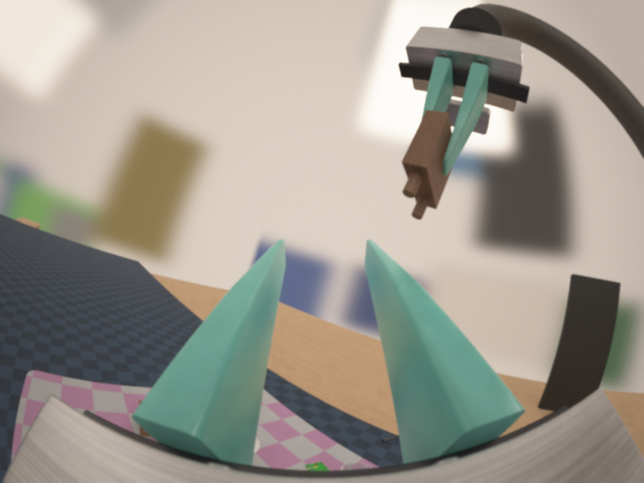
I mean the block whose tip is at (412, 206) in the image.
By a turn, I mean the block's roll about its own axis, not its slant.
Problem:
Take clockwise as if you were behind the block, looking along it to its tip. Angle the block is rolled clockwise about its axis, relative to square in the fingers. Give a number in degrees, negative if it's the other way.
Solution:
7
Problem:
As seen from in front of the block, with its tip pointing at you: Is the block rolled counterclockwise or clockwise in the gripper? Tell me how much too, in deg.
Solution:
7° counterclockwise
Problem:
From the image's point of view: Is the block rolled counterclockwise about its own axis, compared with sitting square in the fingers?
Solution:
yes
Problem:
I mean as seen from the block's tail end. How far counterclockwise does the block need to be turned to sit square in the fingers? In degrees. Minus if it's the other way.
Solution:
7
